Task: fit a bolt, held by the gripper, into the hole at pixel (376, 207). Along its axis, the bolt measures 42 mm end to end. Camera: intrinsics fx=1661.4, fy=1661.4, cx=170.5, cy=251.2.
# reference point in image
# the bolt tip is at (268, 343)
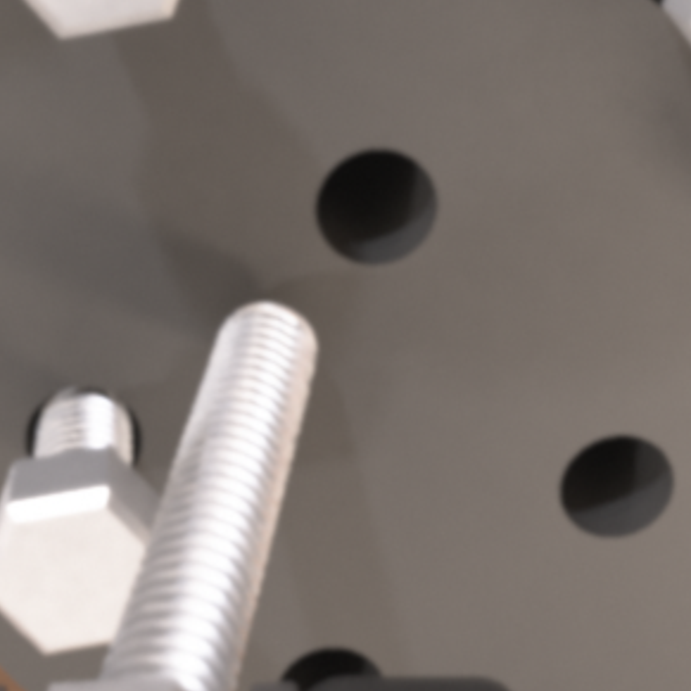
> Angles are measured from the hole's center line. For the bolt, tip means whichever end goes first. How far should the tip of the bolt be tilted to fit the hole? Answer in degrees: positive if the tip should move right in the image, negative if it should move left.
-14.1°
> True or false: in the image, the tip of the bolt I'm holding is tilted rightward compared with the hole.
True
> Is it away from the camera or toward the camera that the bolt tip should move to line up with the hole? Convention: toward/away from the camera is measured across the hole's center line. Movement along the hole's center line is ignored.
toward
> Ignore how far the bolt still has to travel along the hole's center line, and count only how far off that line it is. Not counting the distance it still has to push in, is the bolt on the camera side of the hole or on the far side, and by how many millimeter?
On the far side, 5.4 mm.
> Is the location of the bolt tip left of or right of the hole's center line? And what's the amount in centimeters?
left, 0.86 cm
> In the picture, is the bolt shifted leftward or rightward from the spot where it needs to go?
It's shifted leftward.
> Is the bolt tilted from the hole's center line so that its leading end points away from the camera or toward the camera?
toward
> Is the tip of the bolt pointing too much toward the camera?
Yes
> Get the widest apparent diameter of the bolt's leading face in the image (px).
95 px
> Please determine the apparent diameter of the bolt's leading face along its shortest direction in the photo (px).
82 px
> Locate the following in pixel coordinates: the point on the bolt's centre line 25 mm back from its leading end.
(192, 599)
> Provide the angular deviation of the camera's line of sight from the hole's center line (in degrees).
19.7°
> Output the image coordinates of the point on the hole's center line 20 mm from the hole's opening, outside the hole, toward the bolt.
(433, 332)
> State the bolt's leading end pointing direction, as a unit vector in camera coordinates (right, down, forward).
[0.20, -0.43, 0.88]
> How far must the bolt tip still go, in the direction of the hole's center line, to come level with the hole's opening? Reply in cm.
0.26 cm
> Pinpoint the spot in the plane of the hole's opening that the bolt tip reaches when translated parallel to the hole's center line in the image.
(265, 327)
